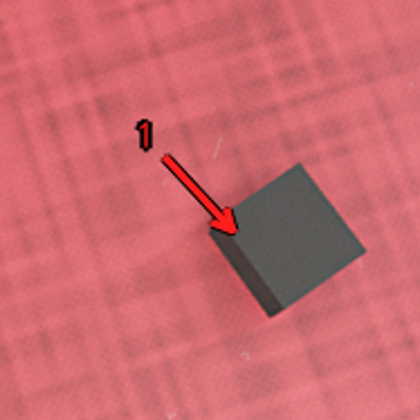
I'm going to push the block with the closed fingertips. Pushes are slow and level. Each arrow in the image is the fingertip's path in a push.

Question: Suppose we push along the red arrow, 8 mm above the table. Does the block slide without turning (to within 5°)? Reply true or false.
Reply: false
